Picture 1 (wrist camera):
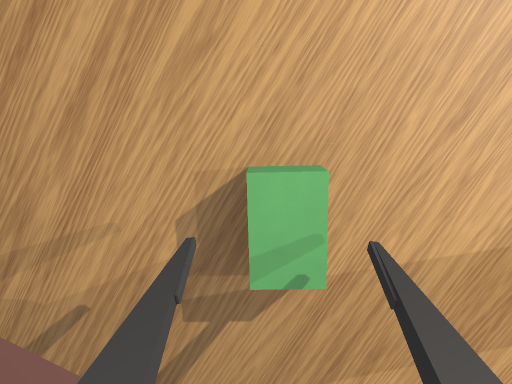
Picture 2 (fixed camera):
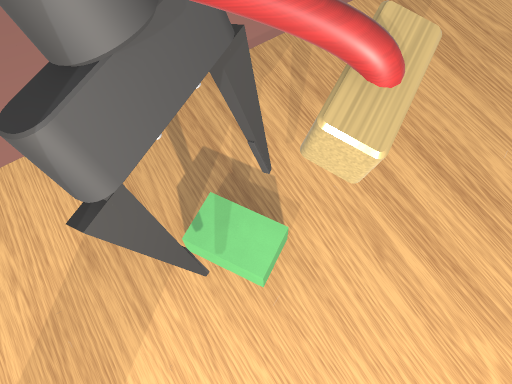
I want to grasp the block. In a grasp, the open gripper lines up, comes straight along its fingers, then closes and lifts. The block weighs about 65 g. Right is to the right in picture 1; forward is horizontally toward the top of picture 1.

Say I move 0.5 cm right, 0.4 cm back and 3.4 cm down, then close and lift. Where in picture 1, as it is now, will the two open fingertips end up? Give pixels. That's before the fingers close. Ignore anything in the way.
(216, 226) and (357, 229)

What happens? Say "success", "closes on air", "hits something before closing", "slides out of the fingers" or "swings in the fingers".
success

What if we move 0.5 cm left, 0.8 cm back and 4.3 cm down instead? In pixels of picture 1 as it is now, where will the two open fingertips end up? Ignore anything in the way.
(202, 228) and (335, 231)

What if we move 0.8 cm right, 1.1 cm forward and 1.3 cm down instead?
(216, 211) and (376, 214)

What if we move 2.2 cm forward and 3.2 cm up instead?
(175, 216) and (401, 221)

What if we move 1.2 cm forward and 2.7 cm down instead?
(205, 204) and (353, 207)

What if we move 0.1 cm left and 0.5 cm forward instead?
(193, 231) and (365, 234)

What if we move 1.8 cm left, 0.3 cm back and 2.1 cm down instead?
(172, 232) and (321, 235)

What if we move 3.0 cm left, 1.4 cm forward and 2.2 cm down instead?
(148, 202) and (300, 205)
